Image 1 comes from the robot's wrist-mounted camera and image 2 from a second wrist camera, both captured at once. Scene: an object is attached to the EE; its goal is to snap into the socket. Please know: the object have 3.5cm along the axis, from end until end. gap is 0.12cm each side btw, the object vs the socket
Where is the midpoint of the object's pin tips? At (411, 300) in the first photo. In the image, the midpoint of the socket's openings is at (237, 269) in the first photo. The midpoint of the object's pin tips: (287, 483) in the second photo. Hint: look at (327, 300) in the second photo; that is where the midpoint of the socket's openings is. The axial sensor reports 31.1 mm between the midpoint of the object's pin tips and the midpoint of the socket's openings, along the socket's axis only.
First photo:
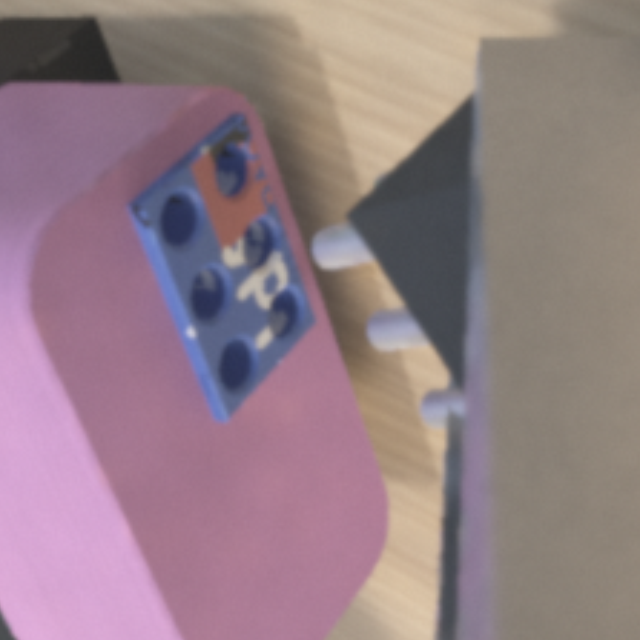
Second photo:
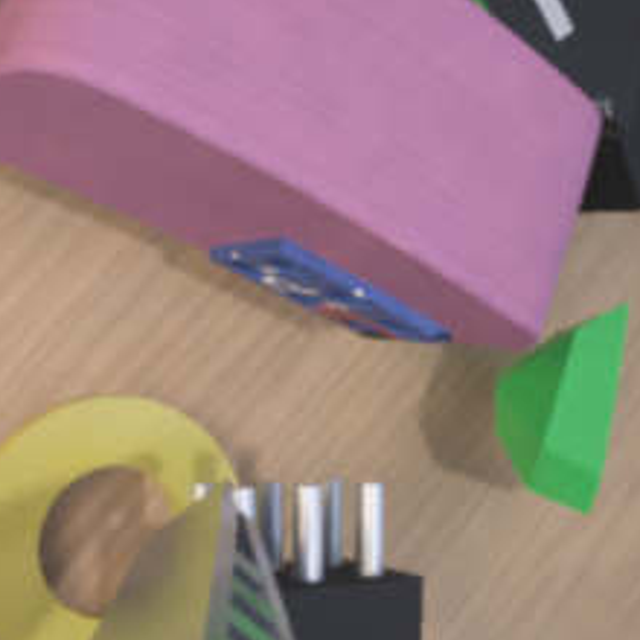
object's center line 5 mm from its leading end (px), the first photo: (439, 295)
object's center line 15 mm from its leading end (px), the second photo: (287, 575)
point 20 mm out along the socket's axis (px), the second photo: (288, 411)
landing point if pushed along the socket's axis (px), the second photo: (351, 305)
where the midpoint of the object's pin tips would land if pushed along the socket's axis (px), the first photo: (214, 275)
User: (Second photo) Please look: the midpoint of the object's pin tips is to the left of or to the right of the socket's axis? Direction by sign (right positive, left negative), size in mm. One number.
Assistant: 3.9
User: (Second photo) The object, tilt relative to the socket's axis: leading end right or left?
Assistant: left
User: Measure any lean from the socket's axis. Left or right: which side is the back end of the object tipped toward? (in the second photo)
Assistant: Right
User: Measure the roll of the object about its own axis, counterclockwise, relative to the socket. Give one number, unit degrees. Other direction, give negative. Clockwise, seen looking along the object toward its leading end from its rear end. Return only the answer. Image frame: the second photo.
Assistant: 1
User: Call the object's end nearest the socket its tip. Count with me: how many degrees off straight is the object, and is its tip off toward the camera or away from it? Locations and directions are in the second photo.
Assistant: 5 degrees, toward the camera.
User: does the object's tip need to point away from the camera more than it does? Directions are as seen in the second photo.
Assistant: yes
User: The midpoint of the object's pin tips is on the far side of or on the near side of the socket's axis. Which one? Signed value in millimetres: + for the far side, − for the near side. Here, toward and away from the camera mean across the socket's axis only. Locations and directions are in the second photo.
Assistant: -2.6
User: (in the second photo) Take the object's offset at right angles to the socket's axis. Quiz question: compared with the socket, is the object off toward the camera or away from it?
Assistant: Toward it
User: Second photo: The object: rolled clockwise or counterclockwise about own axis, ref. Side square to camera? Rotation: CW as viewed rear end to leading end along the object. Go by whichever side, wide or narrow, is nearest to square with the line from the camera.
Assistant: clockwise
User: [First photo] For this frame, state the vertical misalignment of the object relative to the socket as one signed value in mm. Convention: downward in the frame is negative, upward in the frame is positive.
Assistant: -1.2 mm
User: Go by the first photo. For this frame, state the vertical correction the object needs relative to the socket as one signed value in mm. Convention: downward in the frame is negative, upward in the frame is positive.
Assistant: +1.2 mm
